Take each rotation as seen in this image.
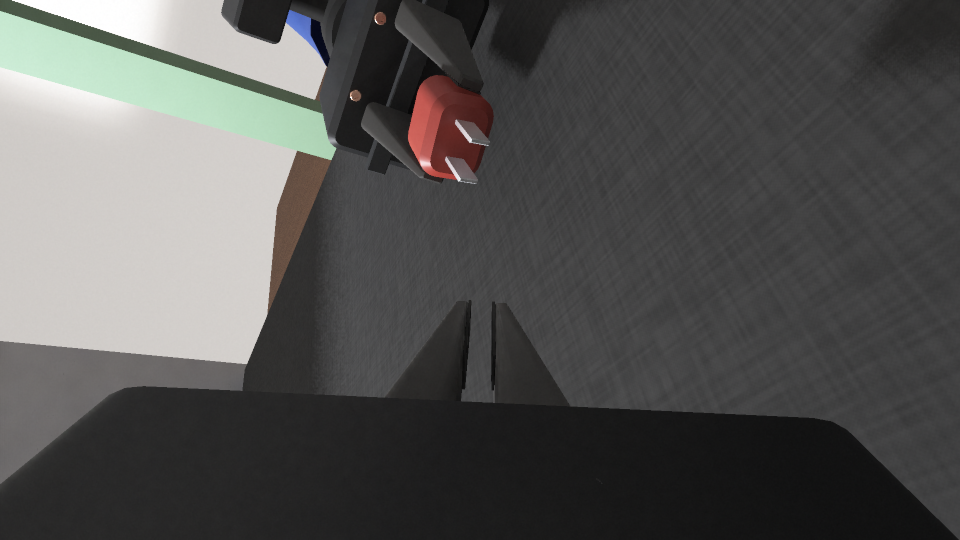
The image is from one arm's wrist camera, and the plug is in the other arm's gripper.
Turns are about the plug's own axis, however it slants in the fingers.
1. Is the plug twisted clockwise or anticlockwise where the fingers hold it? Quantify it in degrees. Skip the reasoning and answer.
Anticlockwise, 8°
